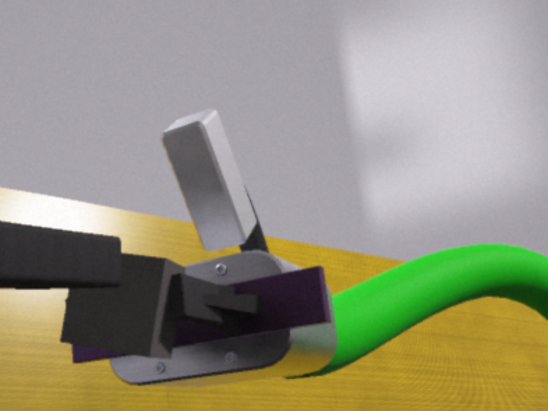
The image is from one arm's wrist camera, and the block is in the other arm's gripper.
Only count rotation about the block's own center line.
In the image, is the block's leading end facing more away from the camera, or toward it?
Toward
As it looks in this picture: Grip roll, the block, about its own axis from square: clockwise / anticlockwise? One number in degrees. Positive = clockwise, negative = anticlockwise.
17
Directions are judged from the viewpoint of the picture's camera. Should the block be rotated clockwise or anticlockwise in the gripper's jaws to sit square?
Anticlockwise
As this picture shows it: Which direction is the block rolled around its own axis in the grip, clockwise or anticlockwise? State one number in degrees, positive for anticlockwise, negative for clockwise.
-17
